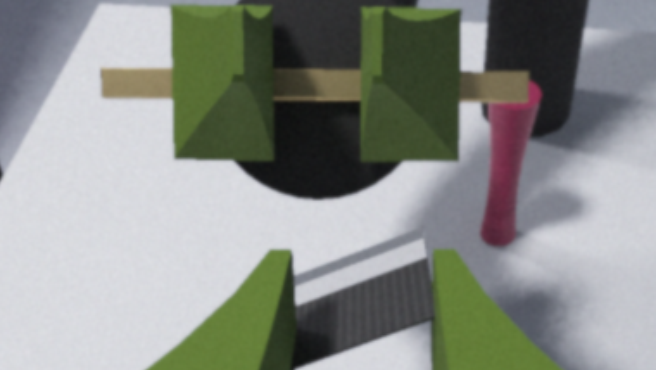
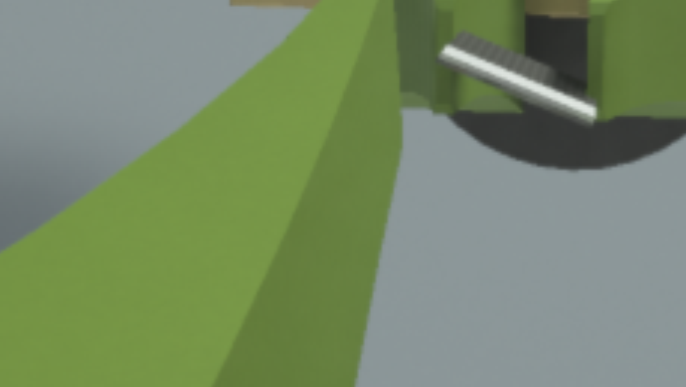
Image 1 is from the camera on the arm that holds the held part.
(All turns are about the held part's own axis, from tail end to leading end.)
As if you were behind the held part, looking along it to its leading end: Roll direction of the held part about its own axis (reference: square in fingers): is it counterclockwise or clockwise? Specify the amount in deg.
Counterclockwise, 22°
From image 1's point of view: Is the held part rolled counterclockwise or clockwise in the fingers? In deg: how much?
Counterclockwise, 22°
